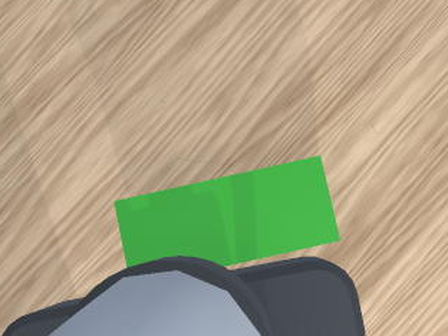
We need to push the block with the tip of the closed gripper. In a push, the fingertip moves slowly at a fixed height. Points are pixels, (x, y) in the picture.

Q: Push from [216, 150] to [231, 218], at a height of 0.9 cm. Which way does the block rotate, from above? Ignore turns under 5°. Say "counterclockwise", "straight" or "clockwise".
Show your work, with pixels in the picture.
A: In the picture, it goes mostly down.
The center of mass is at [229, 221].
The push's line passes through the center of mass.
Pushing down, through the center of mass, slides it with almost no turn.
Answer: straight
